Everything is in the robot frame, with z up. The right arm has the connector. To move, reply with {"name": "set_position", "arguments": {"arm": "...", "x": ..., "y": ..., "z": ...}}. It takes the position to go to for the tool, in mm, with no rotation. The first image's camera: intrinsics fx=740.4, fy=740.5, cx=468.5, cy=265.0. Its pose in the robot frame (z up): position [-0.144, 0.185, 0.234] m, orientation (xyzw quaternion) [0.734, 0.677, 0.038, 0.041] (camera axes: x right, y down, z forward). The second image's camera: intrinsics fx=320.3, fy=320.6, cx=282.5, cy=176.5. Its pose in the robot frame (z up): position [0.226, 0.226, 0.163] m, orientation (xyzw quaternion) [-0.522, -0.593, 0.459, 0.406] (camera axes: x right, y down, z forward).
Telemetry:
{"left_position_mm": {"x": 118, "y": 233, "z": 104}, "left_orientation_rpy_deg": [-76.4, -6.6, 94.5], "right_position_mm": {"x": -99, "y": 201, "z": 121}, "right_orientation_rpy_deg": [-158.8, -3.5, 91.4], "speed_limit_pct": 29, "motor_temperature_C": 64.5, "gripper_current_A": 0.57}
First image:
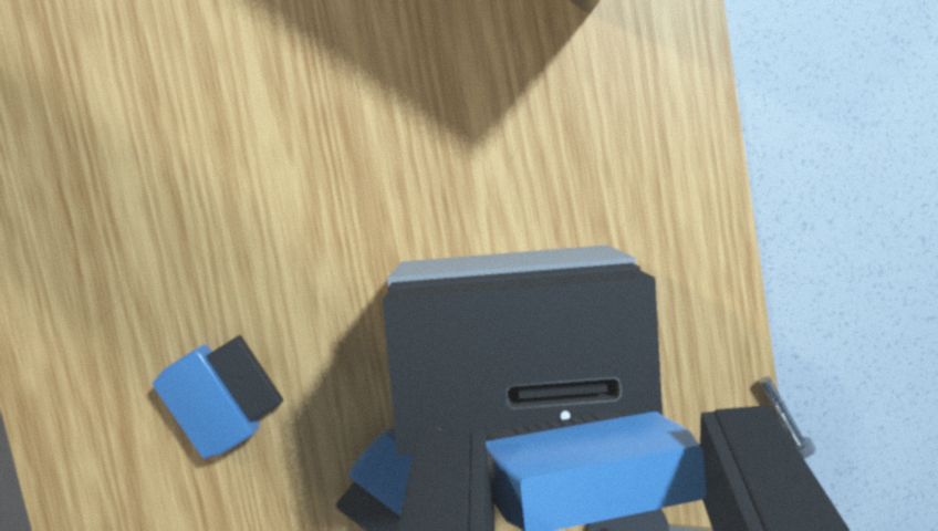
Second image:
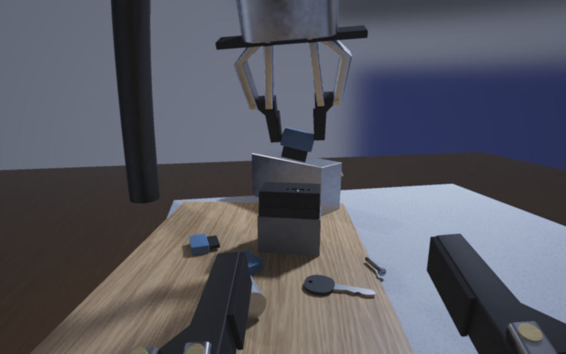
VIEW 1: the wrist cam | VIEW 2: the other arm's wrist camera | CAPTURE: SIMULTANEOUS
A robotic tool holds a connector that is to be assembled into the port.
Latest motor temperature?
64.5 C
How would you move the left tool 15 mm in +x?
{"name": "set_position", "arguments": {"arm": "left", "x": 133, "y": 233, "z": 104}}
